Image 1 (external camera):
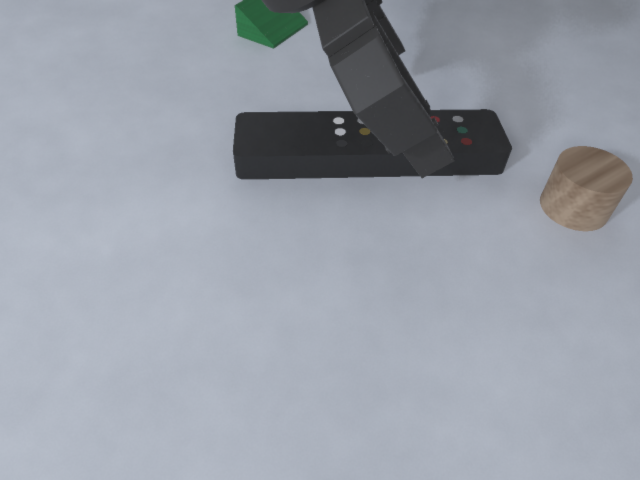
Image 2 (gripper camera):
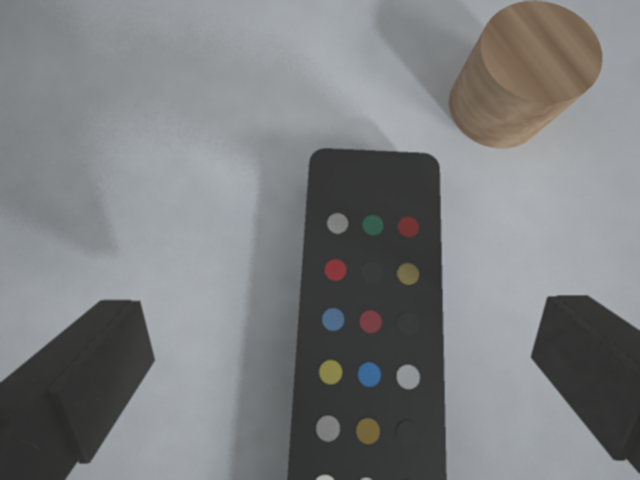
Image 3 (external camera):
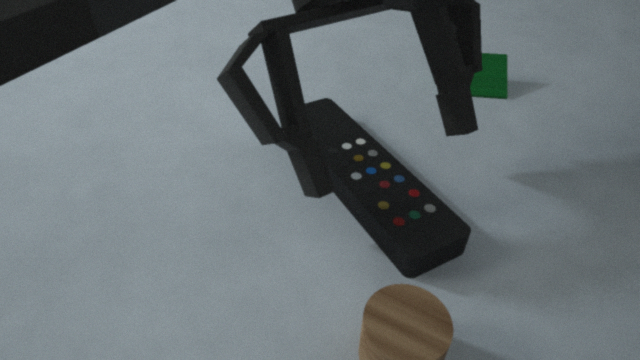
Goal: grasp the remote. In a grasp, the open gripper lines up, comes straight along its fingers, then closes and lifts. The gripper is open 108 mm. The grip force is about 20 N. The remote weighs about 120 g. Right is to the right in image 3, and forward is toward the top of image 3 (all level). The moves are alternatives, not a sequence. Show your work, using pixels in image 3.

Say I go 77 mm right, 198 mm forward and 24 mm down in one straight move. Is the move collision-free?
Path of the gripper's tip: [397, 160] to [443, 60]
Height above the table: 33 mm to 9 mm
After 78 mm, a finger hits the remote at [345, 139].
Answer: No.

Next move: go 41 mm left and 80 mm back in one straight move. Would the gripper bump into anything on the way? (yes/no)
Path of the gripper's tip: [397, 160] to [337, 258]
Height above the table: 33 mm to 33 mm
Nothing is in the way.
Answer: no

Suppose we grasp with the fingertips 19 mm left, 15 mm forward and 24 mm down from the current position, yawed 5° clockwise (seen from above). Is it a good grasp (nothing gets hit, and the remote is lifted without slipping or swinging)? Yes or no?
Open fingertips: [294, 196] and [424, 153]
Their height above the table: 10 mm
Way in: clear.
The fingers overlap it by 18 mm from their tips.
Width at the pads: 46 mm
Once gripped, the pads press on it head-on.
Weight: about 120 g
Center of mass: [360, 171]
The pads can hold that.
Answer: Yes

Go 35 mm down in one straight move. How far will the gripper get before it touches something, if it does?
Path of the gripper's tip: [397, 160] to [390, 200]
Height above the table: 33 mm to -2 mm
After 28 mm, a finger hits the table at [306, 226].
Answer: About 28 mm

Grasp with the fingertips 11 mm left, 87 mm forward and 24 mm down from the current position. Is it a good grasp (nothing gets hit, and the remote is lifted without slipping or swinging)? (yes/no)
Open fingertips: [312, 138] and [415, 100]
Their height above the table: 10 mm
Way in: a finger hits the remote at [288, 121].
Answer: no

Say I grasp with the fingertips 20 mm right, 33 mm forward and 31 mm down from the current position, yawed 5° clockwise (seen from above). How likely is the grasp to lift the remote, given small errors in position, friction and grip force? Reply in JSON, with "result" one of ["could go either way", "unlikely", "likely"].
Open fingertips: [350, 187] and [467, 147]
Their height above the table: 2 mm
Way in: a finger hits the remote at [322, 155].
Answer: {"result": "unlikely"}
